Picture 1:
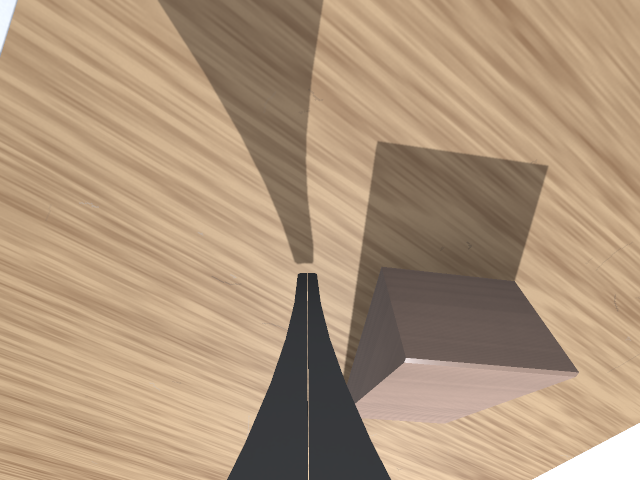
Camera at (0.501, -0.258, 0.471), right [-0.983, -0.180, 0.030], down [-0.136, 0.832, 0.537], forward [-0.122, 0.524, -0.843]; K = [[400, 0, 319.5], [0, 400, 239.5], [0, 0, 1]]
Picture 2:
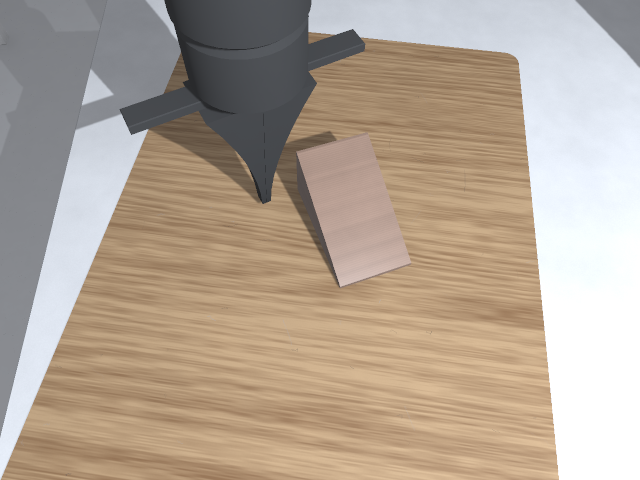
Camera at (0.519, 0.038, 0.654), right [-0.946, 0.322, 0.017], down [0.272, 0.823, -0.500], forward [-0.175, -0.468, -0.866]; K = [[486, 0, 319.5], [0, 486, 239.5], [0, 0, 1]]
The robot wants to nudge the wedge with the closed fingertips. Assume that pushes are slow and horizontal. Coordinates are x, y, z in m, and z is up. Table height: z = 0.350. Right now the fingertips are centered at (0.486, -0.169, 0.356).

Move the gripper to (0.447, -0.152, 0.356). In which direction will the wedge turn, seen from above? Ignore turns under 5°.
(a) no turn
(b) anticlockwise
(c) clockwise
a

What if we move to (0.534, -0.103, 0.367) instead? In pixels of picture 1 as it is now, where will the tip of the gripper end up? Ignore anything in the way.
(166, 408)

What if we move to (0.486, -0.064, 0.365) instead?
(271, 460)

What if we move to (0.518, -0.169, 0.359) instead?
(216, 273)

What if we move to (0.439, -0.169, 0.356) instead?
(431, 294)
